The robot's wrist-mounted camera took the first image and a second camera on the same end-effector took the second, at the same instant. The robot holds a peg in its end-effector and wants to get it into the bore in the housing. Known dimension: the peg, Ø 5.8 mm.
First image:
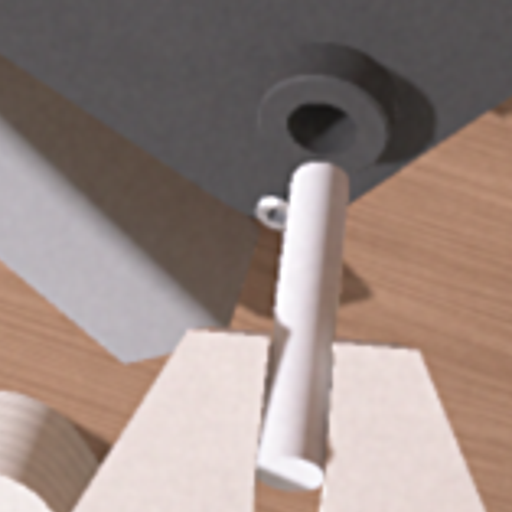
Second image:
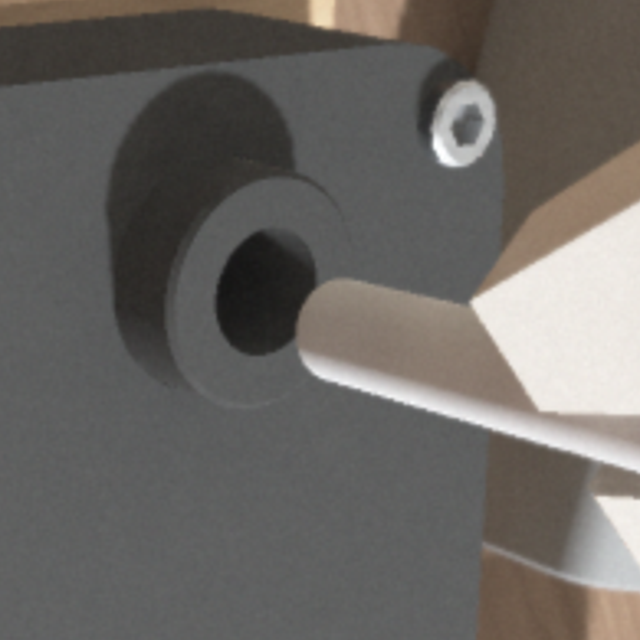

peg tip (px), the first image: [321, 182]
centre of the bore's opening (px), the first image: [322, 129]
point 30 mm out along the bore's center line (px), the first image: [254, 355]
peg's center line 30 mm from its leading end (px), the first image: [293, 437]
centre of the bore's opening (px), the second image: [266, 291]
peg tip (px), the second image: [338, 329]
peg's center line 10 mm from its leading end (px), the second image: [451, 359]
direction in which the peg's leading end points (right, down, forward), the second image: [-0.52, -0.18, 0.84]
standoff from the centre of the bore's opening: 9 mm
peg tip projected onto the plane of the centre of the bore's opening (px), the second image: [231, 294]
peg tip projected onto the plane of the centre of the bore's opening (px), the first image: [339, 118]
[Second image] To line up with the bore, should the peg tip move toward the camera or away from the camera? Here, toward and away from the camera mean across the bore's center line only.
away
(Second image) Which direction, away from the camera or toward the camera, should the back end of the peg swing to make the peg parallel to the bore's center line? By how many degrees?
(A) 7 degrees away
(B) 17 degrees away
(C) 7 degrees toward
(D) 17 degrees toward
A
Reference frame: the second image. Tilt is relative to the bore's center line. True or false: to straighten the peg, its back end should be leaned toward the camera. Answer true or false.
false
